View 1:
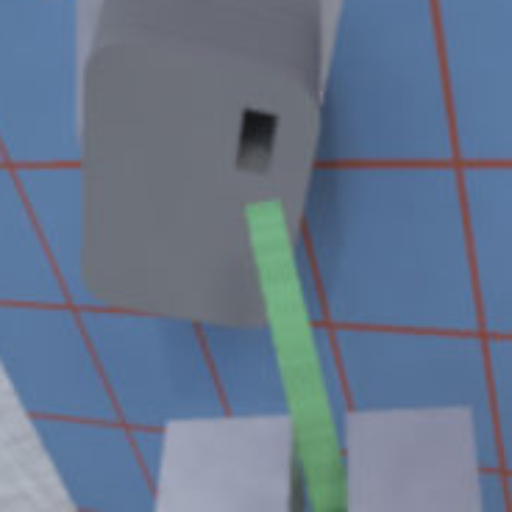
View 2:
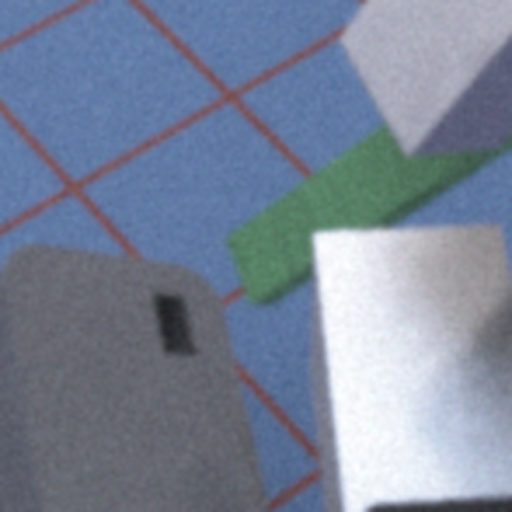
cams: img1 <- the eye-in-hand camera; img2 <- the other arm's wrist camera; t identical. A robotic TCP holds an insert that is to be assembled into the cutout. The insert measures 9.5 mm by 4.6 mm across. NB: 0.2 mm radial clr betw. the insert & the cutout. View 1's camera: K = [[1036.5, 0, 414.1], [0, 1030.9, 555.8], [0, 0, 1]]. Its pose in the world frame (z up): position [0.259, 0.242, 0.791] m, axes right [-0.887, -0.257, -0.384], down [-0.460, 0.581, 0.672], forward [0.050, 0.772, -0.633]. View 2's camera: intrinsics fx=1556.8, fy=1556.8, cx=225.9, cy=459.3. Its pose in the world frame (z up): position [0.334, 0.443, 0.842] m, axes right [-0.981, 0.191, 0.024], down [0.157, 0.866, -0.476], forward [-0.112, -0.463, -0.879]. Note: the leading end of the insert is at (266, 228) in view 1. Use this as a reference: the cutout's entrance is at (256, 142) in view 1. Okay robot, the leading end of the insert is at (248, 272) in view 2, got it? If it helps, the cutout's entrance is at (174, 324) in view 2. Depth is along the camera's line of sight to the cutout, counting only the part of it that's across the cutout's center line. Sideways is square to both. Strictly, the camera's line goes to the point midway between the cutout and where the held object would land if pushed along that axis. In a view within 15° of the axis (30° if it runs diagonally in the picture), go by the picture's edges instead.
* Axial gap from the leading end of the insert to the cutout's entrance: 16.0 mm
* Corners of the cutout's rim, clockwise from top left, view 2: (152, 292), (183, 297), (196, 356), (164, 352)
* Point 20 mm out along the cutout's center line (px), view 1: (249, 228)
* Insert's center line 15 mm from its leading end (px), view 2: (329, 216)
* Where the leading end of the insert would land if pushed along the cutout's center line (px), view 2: (193, 341)
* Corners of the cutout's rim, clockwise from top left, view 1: (243, 107), (278, 115), (268, 175), (234, 169)
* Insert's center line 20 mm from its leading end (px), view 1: (292, 340)
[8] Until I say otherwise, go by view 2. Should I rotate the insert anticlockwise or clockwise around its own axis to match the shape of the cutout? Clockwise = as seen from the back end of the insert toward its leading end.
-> Clockwise
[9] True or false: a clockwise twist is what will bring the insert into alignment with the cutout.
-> True
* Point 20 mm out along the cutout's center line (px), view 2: (242, 235)
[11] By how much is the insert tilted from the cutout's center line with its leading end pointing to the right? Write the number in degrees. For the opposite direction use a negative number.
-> -14
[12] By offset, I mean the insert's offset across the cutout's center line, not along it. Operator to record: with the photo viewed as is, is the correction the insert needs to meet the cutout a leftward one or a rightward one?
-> Leftward
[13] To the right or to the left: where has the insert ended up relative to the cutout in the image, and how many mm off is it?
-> To the right, 3.4 mm
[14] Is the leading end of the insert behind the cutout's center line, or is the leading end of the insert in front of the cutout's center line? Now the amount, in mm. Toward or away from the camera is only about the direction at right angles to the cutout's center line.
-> 0.3 mm in front
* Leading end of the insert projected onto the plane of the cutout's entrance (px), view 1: (270, 160)
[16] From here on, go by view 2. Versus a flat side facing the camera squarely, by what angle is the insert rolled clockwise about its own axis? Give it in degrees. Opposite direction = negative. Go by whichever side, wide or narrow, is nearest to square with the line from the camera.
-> 22
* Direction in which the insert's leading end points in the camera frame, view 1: [-0.23, -0.87, 0.44]
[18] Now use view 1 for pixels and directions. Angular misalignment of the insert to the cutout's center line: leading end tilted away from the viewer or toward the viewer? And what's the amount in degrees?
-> 7° toward
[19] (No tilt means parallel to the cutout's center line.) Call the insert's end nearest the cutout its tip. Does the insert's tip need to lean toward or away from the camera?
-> It needs to lean away from the camera.
